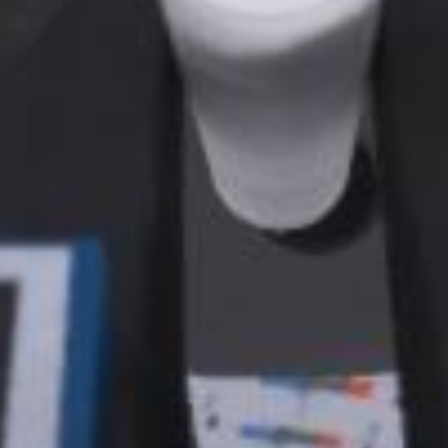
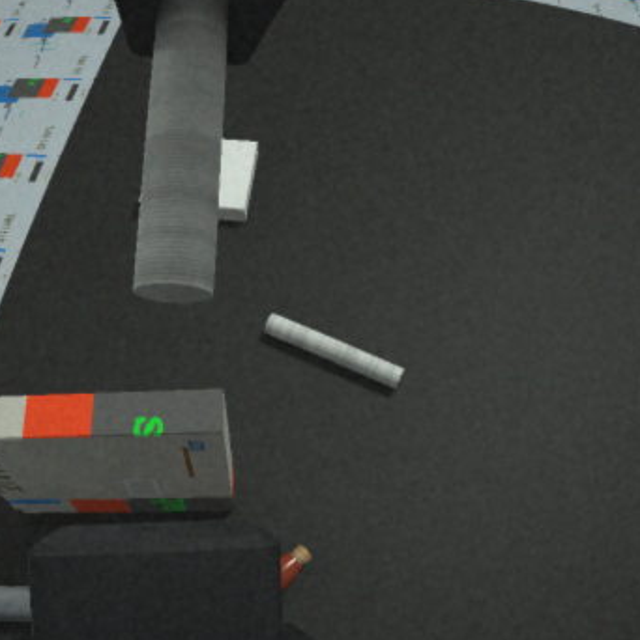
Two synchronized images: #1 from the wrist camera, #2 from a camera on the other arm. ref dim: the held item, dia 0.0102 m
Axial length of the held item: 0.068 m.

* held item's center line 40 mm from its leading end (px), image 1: (274, 46)
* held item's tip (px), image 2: (173, 293)
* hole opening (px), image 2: (180, 526)
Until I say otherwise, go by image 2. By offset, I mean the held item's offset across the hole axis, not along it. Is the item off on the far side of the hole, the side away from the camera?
No
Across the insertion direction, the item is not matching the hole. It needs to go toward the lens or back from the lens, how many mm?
Back from the lens, 2.6 mm.
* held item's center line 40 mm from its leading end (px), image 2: (191, 28)
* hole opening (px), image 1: (315, 184)
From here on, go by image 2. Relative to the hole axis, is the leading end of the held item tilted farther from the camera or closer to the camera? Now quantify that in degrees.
0°
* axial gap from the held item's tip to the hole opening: 29.5 mm
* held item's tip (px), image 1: (280, 163)
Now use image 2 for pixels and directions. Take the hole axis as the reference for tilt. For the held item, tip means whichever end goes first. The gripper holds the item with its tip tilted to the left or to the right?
The tip is tilted to the left.
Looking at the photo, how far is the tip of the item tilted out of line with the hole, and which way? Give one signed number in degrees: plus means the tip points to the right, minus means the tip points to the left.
-6°
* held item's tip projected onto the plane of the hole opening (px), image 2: (183, 528)
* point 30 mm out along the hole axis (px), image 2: (171, 294)
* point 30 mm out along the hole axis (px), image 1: (276, 128)
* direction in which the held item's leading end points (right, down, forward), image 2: [-0.07, 1.00, -0.05]
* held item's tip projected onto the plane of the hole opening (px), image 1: (318, 212)
